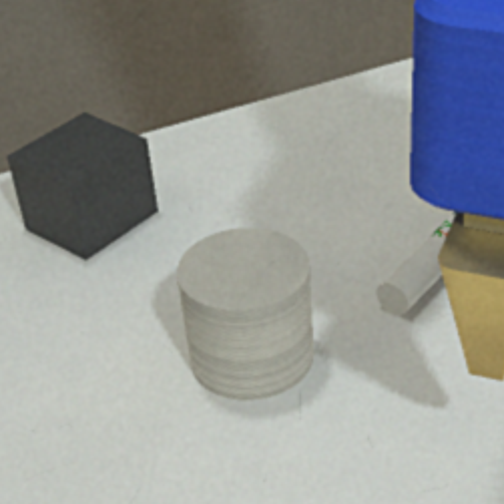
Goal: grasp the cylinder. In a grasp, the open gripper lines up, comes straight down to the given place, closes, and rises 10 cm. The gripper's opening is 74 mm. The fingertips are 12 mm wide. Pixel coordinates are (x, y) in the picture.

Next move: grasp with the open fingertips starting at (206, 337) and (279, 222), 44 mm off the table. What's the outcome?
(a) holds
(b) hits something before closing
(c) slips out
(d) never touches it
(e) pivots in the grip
a
